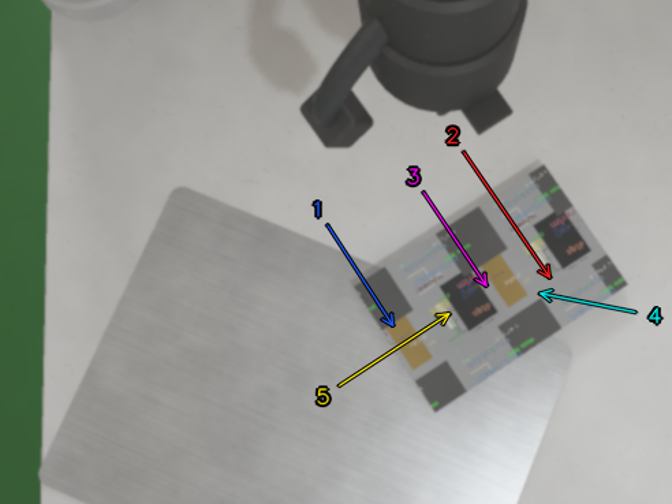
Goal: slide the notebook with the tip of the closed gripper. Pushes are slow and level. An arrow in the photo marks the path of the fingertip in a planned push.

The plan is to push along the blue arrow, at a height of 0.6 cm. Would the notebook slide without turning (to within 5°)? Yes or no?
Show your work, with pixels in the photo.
The push goes from (327, 225) to (392, 325).
In the photo, it goes mostly down.
The center of mass is at (490, 286).
The push's line passes left of the center of mass.
Pushing down, left of the center of mass, turns it counterclockwise.
Answer: No
